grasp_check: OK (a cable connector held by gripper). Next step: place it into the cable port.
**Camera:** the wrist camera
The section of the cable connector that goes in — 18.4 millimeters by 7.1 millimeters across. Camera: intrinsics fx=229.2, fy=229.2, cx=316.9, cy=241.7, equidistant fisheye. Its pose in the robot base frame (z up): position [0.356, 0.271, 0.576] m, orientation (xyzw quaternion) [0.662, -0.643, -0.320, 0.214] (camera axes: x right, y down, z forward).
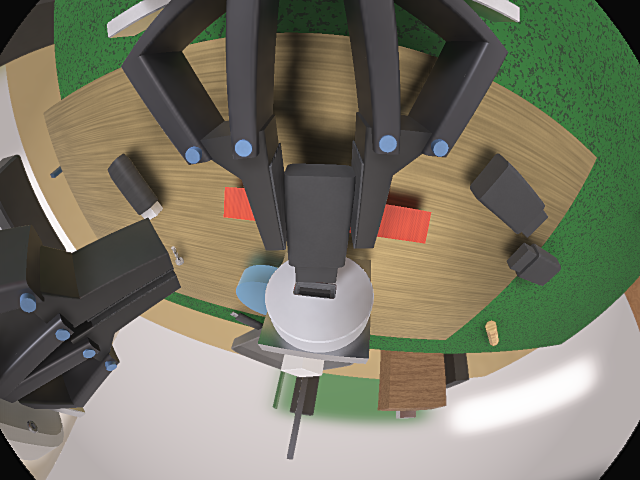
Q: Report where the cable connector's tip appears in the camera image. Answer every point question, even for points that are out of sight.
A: [315, 277]
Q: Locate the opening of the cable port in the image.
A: [314, 289]
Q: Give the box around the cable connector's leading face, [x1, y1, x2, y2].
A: [295, 271, 336, 283]
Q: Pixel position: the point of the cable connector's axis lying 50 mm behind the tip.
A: [319, 173]
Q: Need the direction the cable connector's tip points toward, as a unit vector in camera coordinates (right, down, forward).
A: [-0.03, 0.78, 0.62]
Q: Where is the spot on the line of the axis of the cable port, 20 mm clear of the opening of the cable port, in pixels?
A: [312, 261]
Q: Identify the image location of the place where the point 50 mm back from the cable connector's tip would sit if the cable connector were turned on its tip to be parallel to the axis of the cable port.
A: [310, 180]
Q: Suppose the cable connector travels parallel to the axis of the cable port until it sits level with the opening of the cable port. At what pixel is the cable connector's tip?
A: [316, 283]
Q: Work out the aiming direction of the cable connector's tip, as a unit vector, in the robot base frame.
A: [-0.99, 0.05, 0.11]
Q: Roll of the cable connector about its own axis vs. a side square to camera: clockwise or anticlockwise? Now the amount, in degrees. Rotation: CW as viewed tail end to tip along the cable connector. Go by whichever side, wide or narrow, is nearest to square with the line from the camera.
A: Anticlockwise, 1 deg
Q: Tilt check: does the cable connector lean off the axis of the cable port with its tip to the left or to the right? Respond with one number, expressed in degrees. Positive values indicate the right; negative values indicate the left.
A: -4
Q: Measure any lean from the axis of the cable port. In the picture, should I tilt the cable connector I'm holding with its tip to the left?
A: No
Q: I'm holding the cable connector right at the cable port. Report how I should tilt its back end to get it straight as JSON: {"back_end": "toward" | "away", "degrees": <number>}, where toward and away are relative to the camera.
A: {"back_end": "toward", "degrees": 6}
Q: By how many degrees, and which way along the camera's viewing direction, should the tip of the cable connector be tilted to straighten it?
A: 6° away from the camera
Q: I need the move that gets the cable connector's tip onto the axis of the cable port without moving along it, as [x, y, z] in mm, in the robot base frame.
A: [0.0, 0.1, 3.6]
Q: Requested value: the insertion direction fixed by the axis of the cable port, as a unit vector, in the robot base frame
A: [-1.00, 0.00, 0.00]
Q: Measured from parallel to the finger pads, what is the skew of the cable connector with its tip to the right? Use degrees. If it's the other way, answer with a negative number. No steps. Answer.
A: -4
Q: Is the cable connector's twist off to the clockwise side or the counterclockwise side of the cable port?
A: counterclockwise
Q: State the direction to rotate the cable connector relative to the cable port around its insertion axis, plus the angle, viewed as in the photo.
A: clockwise, 8°
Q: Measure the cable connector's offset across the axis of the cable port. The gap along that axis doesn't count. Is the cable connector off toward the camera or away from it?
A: away
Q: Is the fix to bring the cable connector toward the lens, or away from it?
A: Toward the lens, 3.5 mm.
